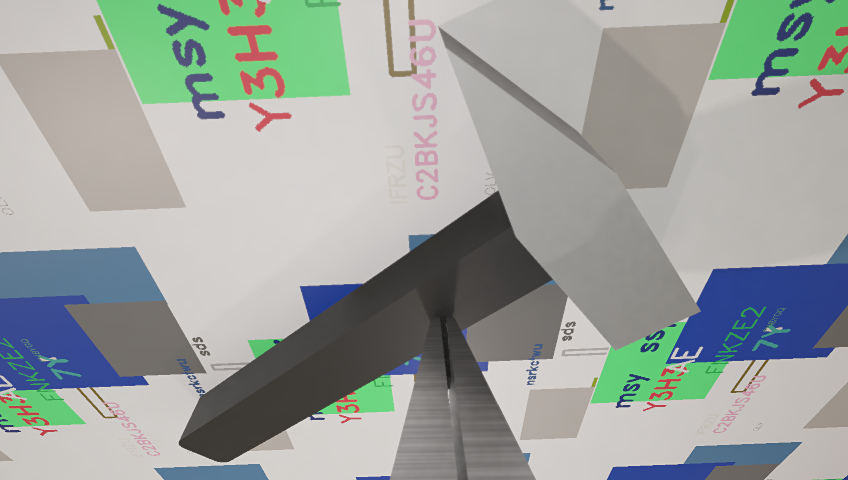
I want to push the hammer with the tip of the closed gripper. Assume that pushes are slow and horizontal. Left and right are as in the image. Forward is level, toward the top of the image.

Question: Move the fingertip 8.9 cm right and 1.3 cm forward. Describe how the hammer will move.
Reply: It slides, and turns counterclockwise by about 30° (seen from above).

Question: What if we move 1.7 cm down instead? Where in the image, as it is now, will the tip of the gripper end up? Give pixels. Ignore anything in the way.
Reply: [439, 288]

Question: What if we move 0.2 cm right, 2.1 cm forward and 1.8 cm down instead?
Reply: [447, 240]

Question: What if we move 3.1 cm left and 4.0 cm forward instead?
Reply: [335, 224]

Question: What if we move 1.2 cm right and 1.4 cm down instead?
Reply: [472, 291]
